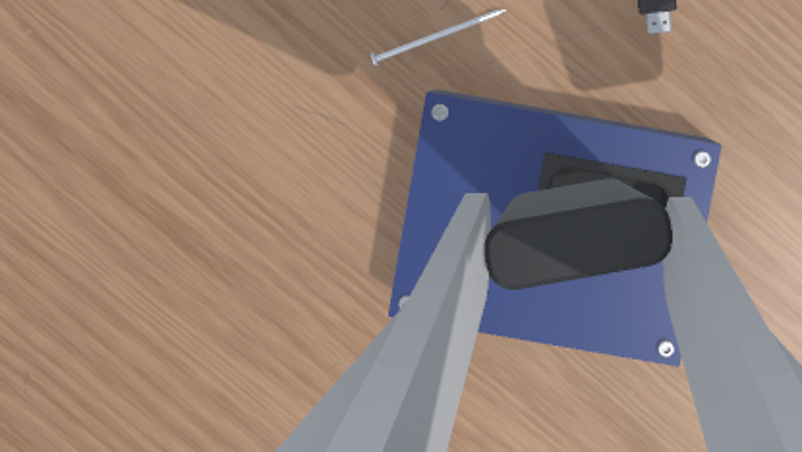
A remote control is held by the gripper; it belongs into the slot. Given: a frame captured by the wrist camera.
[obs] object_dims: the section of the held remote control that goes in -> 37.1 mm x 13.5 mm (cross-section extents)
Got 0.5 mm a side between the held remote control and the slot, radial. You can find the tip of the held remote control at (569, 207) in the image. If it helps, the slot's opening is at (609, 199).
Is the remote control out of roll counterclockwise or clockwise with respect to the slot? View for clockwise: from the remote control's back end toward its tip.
Counterclockwise
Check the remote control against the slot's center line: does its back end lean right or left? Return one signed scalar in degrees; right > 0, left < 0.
0
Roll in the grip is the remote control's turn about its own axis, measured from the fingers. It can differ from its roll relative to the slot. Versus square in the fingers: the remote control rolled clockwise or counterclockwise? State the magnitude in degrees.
Counterclockwise, 11°
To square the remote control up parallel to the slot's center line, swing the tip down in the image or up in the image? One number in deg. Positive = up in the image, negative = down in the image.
6
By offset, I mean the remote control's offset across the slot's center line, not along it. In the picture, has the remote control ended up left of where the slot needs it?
Yes
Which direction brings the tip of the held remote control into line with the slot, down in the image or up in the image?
Up
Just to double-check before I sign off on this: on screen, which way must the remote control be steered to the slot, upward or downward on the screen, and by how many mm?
Upward, 1.0 mm
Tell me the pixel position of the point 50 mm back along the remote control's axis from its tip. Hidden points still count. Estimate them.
(573, 223)
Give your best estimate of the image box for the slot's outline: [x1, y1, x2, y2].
[549, 170, 669, 229]
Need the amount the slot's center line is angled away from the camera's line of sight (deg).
10°
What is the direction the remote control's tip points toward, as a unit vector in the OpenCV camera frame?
[-0.02, 0.04, 1.00]
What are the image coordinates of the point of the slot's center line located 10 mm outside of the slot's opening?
(611, 205)
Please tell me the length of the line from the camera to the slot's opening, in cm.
26.4 cm
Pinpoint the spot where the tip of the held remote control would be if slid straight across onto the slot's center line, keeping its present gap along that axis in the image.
(611, 204)
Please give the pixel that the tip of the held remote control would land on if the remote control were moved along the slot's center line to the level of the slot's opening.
(568, 202)
